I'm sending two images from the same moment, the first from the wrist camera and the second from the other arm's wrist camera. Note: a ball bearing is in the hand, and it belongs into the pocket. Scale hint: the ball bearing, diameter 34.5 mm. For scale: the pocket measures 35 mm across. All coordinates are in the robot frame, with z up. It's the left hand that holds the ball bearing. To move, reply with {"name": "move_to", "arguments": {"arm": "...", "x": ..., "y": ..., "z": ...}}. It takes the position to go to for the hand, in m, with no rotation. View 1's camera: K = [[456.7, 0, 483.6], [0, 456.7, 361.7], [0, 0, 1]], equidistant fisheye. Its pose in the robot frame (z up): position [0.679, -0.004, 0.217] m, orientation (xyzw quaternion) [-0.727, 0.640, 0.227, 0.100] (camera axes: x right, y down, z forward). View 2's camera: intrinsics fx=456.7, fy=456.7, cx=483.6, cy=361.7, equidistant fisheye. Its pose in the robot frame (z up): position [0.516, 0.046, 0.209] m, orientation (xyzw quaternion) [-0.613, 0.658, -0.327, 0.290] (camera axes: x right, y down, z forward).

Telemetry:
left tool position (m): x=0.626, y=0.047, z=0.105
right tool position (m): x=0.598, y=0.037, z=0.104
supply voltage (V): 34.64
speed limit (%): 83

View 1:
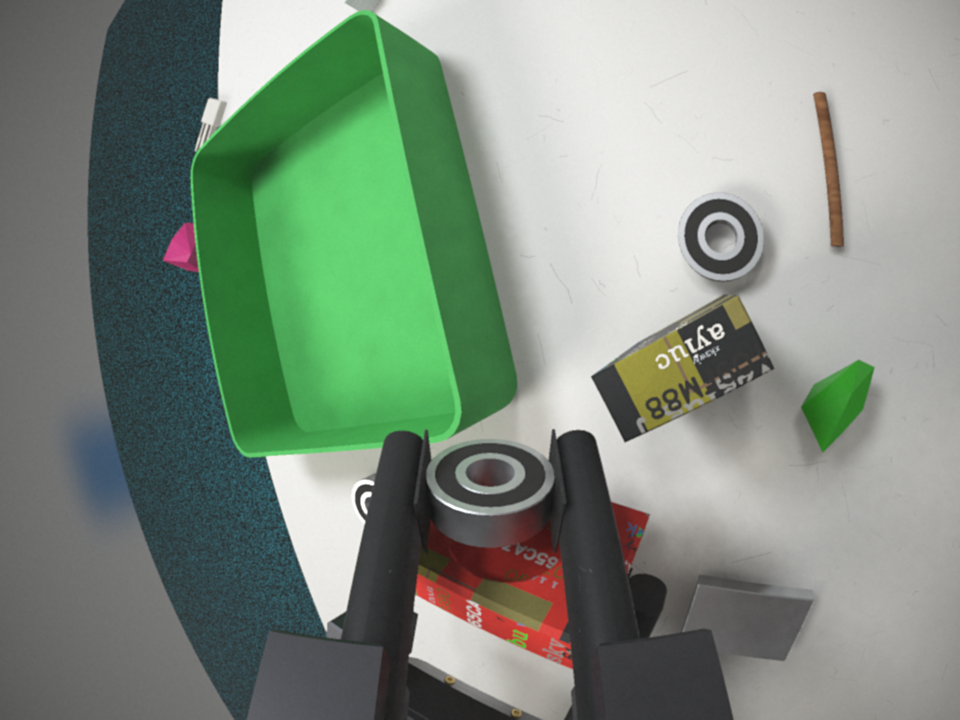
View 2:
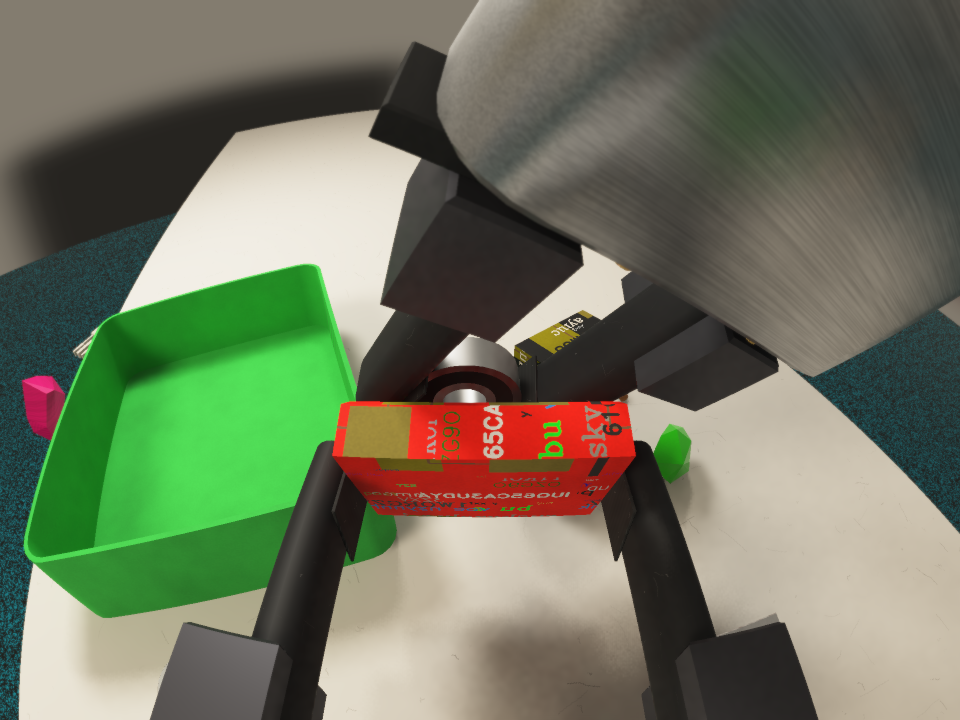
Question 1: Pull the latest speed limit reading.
83%
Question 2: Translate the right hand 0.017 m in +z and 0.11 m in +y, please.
{"name": "move_to", "arguments": {"arm": "right", "x": 0.598, "y": 0.147, "z": 0.121}}
